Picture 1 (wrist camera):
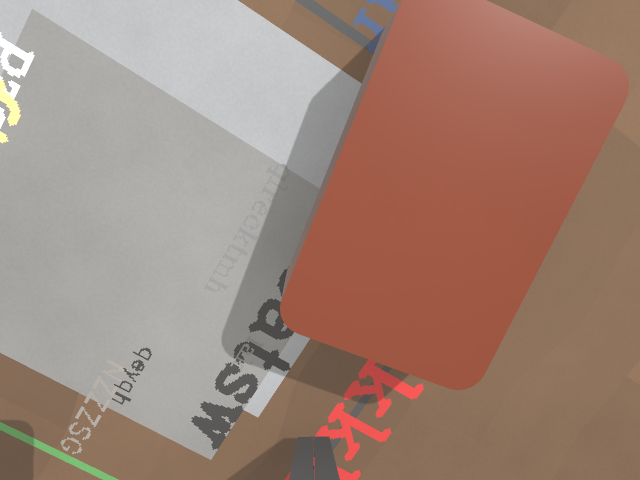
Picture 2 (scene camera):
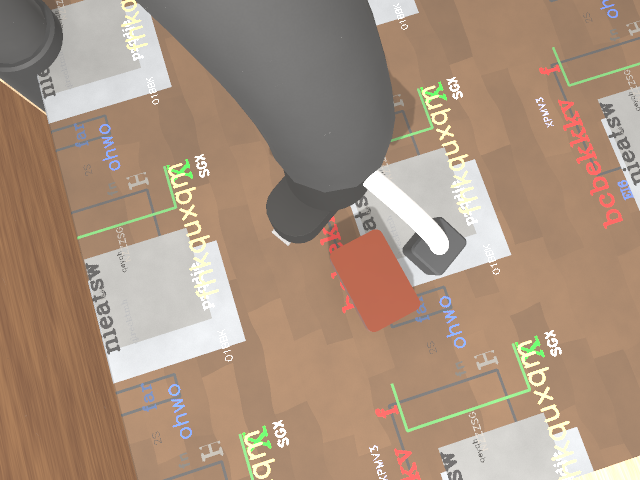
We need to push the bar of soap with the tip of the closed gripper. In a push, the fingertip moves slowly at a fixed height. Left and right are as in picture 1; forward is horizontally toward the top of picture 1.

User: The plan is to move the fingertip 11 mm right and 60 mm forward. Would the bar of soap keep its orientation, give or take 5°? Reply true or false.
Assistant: false

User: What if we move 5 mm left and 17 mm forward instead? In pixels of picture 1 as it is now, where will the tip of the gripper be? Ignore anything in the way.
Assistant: (297, 410)
